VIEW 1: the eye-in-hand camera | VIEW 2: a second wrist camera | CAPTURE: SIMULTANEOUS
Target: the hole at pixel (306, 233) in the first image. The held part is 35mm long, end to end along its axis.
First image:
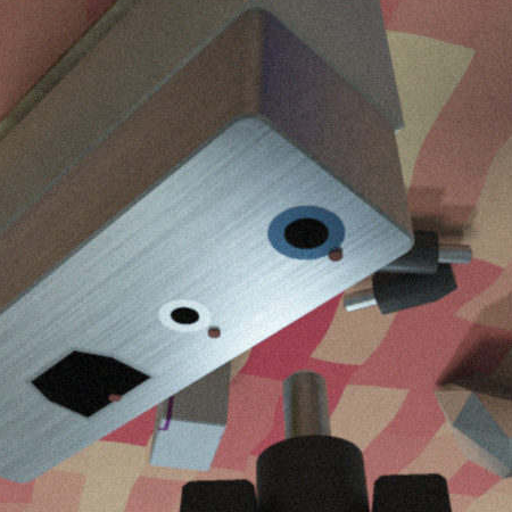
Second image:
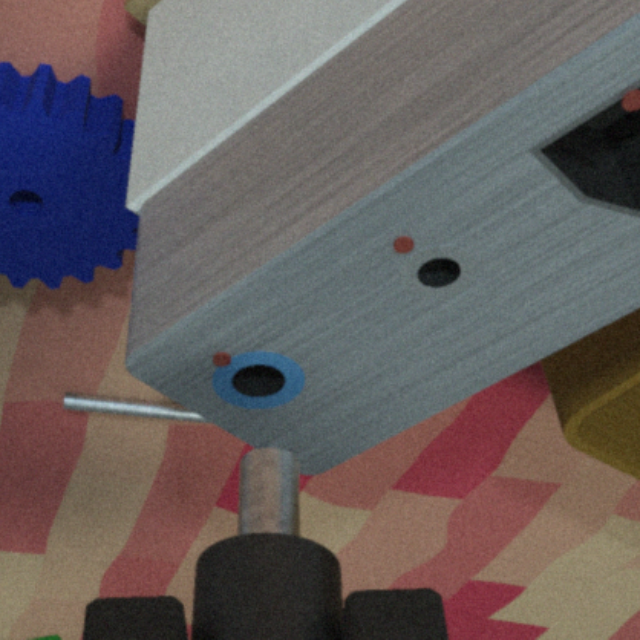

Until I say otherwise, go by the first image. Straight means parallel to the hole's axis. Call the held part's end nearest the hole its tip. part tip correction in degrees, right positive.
2

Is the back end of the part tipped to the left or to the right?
right

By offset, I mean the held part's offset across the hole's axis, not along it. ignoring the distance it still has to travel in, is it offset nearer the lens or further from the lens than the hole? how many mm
further from the lens, 9.6 mm

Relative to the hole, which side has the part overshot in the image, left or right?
Left

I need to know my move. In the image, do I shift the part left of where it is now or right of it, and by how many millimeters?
Right of it, 0.7 mm
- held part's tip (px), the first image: [304, 378]
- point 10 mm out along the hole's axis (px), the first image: [307, 292]
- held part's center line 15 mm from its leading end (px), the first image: [312, 497]
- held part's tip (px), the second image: [269, 456]
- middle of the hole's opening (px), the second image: [258, 381]
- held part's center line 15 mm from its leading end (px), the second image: [267, 616]
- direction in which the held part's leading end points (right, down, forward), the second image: [0.02, -0.66, 0.75]
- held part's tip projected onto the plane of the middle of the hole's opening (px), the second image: [264, 325]
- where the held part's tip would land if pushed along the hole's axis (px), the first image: [302, 280]
